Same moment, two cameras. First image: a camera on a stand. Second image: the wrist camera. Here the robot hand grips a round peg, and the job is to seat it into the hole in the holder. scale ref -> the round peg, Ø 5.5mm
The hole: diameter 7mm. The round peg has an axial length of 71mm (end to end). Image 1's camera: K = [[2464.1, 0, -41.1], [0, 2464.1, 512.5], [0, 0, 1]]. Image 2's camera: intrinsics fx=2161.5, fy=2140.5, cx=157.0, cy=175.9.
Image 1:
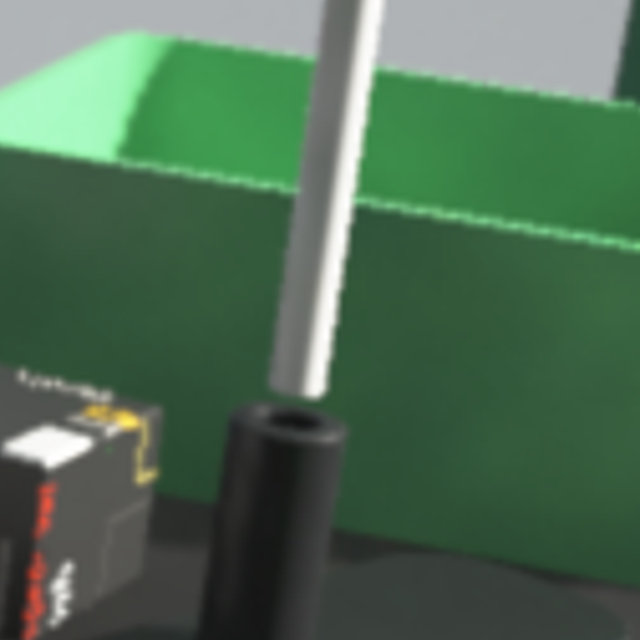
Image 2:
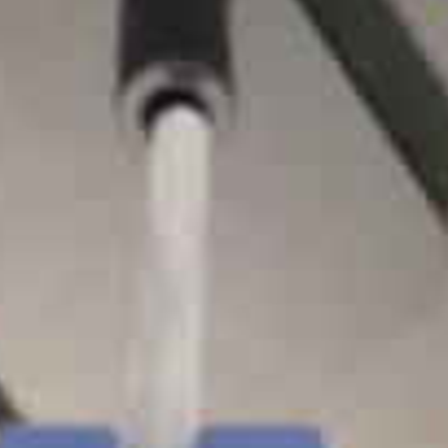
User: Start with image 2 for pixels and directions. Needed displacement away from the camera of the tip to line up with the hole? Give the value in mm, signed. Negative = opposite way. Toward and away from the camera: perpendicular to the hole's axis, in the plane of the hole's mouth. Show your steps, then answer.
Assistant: Image 2: tip at (181, 133), hole at (175, 115)
Image 1: tip at (294, 387), hole at (288, 419)
Let g be the gap along the axis, d the offset away from image 2's camera, and s the offset to the right in image 2
s ≈ 0.6 mm
In image 2 it looks 1.8 mm out along the axis: 0.45 g + 0.89 d = 1.8
In image 1 it looks 3.4 mm out along the axis: 0.96 g + 0.11 d + 0.26 s = 3.4
Solving: g = 3.3 mm, d = 0.3 mm
Final answer: -0.3
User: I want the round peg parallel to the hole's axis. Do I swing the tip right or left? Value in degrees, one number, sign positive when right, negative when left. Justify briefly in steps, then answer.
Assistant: Tip at (181, 133)
50 mm back along its center line: (164, 398)
If it were straight, that would be at (186, 412)
The difference has a component of 21.8 px left
At about 12.31 px/mm, that's 21.8 / 12.31 = 1.8 mm
Its tail end leans asin(1.8 / 50) = 2° that way, so its tip points right
Final answer: -2
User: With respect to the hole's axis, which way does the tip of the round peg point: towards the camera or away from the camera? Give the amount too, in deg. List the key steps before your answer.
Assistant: Tip at (181, 133)
50 mm back along its center line: (164, 398)
If it were straight, that would be at (186, 412)
The difference has a component of 13.3 px towards the camera
At about 10.11 px/mm, that's 13.3 / 10.11 = 1.3 mm
Its tail end leans asin(1.3 / 50) = 1° that way, so its tip points away from the camera
Final answer: away, 1°
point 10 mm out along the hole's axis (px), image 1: (303, 327)
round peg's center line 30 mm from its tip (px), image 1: (336, 107)
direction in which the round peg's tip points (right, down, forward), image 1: [-0.09, 0.93, 0.37]
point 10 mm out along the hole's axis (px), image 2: (175, 161)
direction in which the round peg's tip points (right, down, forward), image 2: [0.04, -0.45, 0.89]
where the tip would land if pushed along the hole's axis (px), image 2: (181, 119)
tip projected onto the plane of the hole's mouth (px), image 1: (290, 417)
